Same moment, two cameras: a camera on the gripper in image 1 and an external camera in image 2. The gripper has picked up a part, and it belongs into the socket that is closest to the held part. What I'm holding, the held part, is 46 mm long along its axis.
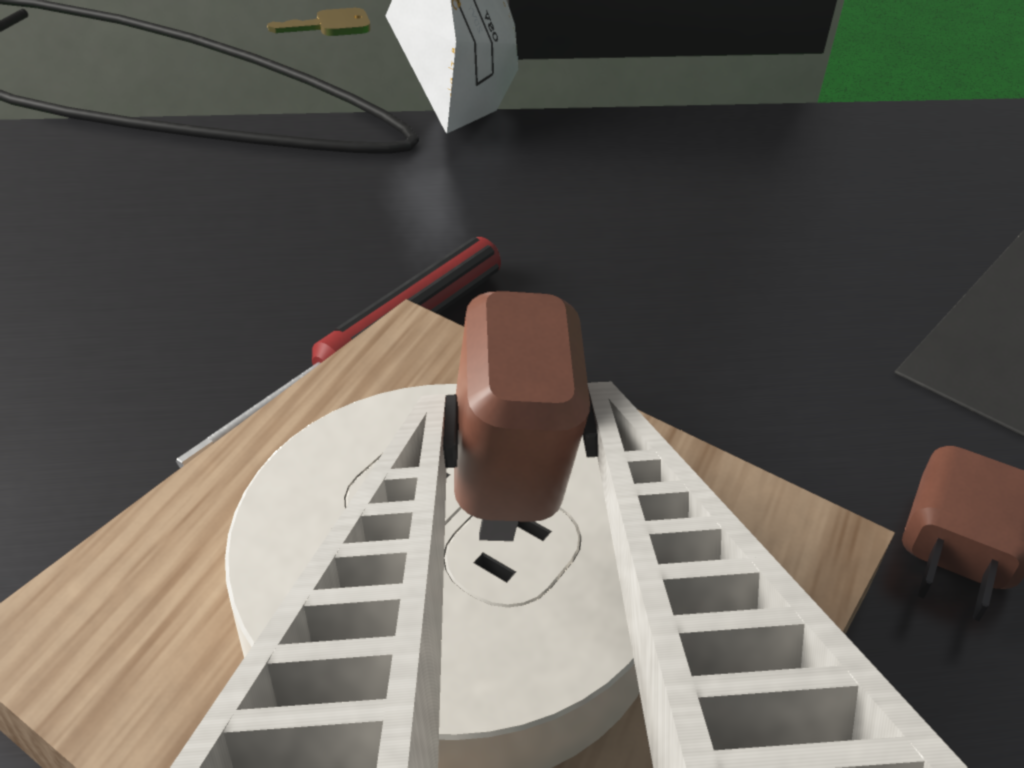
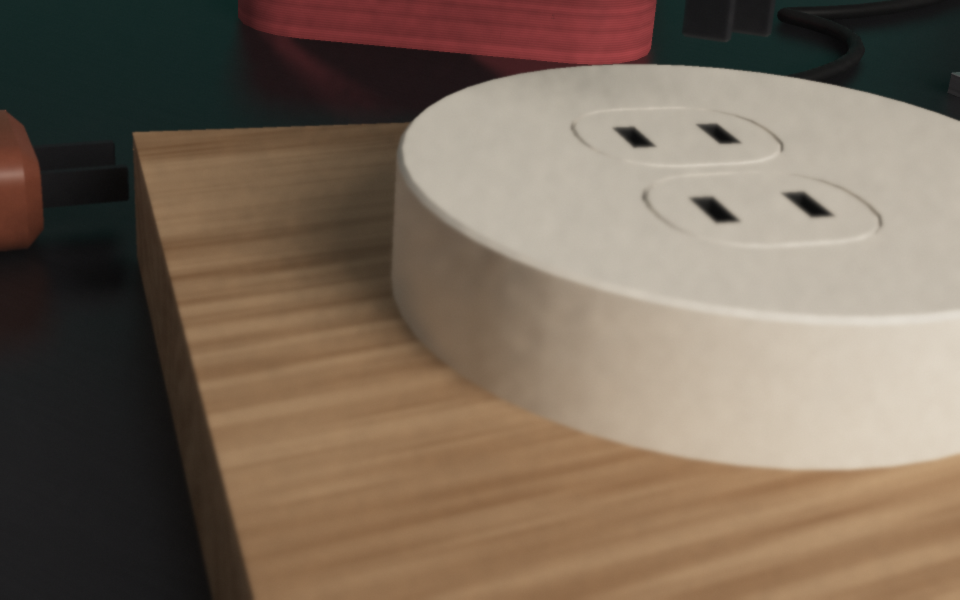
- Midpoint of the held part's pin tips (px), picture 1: (494, 509)
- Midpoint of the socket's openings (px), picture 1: (513, 546)
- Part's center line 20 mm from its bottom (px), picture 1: (508, 445)
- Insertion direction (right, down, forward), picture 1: [-0.04, 0.74, 0.67]
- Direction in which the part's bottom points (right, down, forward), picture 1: [-0.13, 0.65, 0.75]
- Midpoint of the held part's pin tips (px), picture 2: (727, 36)
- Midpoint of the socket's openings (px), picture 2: (676, 135)
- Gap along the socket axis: 14.4 mm
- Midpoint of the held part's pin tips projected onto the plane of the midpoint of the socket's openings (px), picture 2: (712, 138)
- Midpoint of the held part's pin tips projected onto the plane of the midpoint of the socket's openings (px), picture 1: (492, 557)
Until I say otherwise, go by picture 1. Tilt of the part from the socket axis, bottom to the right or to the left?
Left
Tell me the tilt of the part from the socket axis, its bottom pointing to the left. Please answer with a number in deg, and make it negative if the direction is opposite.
5
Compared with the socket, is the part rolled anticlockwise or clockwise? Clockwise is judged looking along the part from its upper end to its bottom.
Anticlockwise
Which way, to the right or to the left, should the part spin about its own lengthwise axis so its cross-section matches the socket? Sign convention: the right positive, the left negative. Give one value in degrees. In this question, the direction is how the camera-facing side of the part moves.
-38
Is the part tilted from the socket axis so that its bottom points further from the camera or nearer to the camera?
Further
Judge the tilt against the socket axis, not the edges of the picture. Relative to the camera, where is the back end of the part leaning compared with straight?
Toward the camera
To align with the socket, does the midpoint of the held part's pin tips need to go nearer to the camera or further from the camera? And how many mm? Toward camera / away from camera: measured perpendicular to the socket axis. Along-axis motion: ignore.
3.0 mm further
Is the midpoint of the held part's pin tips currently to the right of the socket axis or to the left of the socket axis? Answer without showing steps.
Left
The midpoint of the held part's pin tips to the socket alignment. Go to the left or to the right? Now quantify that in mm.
3.9 mm right
